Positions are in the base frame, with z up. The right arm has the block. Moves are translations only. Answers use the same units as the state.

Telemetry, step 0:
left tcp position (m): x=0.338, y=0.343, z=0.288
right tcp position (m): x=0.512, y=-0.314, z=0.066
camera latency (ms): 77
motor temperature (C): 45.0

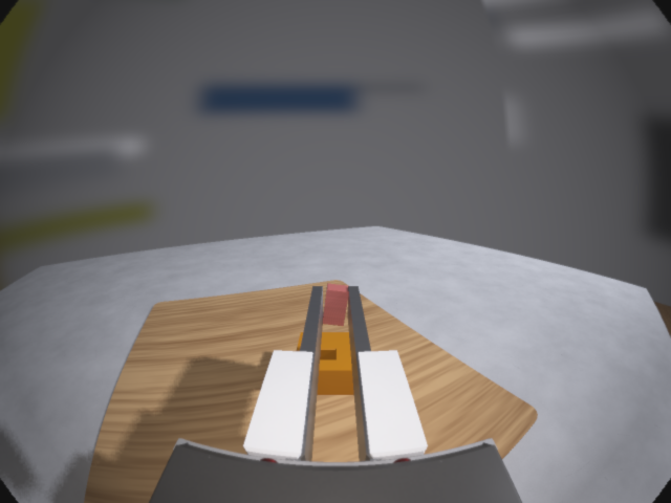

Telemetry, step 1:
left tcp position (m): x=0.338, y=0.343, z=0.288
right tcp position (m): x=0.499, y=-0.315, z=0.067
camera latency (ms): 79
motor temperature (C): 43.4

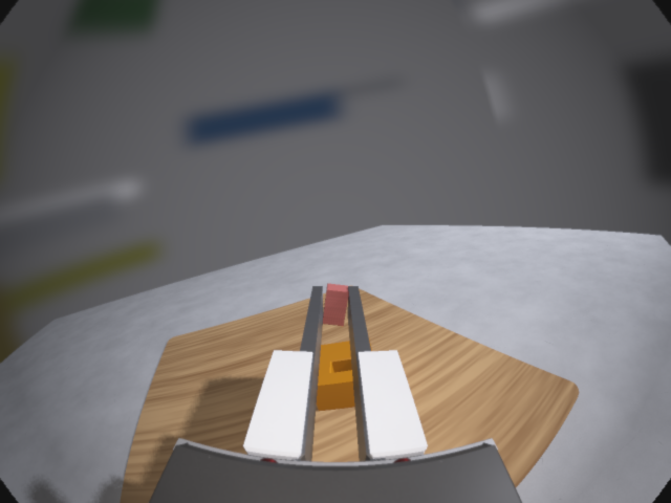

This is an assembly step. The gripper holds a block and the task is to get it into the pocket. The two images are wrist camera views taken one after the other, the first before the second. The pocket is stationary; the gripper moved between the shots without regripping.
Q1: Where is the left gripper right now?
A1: x=0.338, y=0.343, z=0.288
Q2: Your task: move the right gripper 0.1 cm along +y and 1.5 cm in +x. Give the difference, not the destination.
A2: x=0.015, y=0.001, z=0.000
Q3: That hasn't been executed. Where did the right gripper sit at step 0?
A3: x=0.512, y=-0.314, z=0.066
